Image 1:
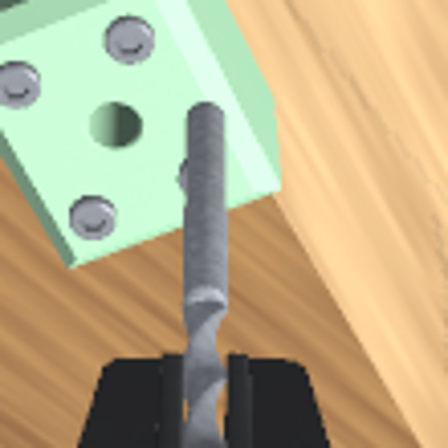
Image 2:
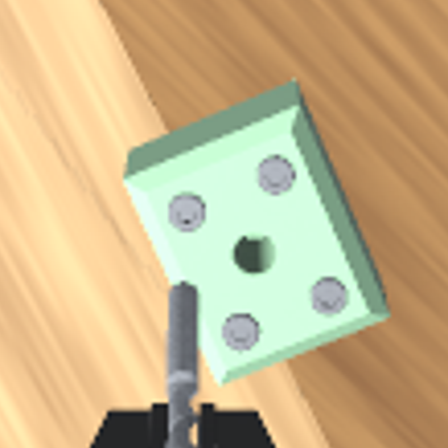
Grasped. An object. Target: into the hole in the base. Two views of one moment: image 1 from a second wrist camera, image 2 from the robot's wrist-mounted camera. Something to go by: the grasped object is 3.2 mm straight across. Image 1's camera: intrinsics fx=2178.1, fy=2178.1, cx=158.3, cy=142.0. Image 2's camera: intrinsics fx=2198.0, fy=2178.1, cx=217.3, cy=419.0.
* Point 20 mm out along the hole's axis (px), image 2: (257, 306)
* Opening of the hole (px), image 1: (113, 127)
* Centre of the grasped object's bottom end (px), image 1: (206, 116)
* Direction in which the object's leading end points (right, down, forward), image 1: [0.02, -0.50, 0.86]
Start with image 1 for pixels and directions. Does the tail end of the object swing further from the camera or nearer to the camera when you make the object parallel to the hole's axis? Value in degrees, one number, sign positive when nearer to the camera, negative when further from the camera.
-3
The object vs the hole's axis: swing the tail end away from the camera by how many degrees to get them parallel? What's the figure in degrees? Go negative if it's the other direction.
3
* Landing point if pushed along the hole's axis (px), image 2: (184, 284)
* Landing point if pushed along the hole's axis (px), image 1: (205, 90)
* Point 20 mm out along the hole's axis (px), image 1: (109, 268)
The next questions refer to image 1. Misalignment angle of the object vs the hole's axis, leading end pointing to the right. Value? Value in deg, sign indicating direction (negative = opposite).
1
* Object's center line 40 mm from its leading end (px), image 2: (182, 438)
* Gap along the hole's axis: 4 mm
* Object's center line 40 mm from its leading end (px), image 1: (204, 420)
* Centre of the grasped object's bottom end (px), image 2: (183, 295)
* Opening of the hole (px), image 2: (255, 254)
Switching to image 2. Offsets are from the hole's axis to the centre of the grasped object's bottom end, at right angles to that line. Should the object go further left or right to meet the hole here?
right
